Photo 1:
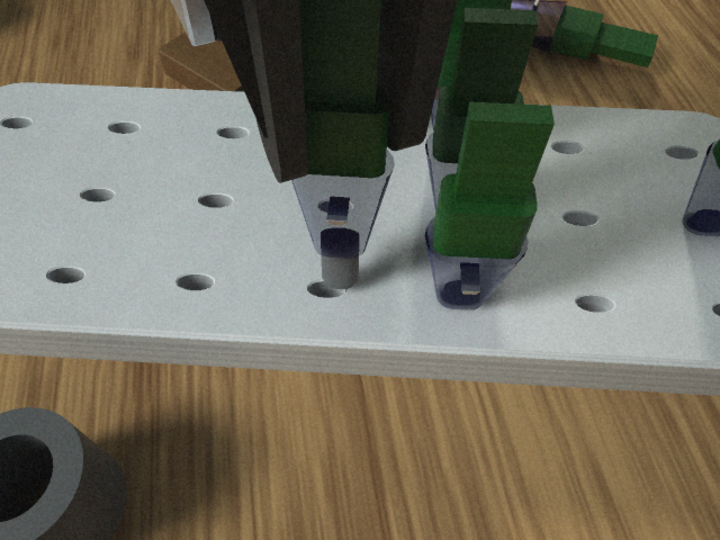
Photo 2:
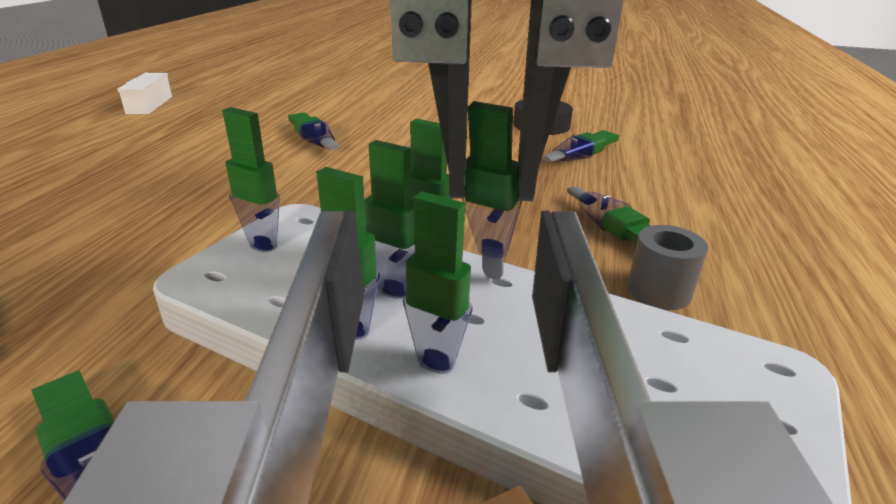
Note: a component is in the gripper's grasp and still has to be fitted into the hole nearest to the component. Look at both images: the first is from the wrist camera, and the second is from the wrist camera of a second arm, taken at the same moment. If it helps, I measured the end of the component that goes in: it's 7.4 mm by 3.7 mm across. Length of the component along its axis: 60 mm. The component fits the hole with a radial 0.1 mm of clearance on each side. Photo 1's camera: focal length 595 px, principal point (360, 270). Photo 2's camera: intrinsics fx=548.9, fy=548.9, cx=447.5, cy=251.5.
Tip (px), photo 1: (340, 284)
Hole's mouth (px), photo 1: (326, 288)
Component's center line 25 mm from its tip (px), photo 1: (339, 189)
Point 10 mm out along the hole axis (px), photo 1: (324, 261)
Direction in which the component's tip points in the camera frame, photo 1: [-0.02, 0.68, 0.73]
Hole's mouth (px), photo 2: (500, 282)
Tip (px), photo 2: (492, 276)
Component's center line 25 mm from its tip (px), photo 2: (491, 215)
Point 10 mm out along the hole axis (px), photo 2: (502, 256)
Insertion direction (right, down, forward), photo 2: [-0.03, 0.85, 0.53]
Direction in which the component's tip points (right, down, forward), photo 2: [0.06, 0.76, 0.65]
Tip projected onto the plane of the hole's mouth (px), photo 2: (492, 279)
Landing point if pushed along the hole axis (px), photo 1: (340, 288)
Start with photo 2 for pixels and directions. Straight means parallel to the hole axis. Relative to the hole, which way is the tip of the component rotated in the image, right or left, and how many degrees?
Right, 4 degrees
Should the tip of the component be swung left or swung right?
It should be swung left.
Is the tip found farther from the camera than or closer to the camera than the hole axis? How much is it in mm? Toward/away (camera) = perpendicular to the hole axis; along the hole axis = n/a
0.8 mm farther
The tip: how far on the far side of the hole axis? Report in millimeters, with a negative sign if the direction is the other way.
0.8
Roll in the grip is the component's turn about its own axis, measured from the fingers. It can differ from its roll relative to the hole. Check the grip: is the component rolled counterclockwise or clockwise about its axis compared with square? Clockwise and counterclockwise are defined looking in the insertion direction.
Clockwise
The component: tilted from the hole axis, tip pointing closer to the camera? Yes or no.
No
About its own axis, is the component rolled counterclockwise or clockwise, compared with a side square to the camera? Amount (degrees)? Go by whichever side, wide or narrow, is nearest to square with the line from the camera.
25° clockwise
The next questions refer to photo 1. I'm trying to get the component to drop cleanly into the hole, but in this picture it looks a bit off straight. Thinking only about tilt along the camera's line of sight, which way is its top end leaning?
Away from the camera
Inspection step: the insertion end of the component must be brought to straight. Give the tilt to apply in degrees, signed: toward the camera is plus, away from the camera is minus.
-10°
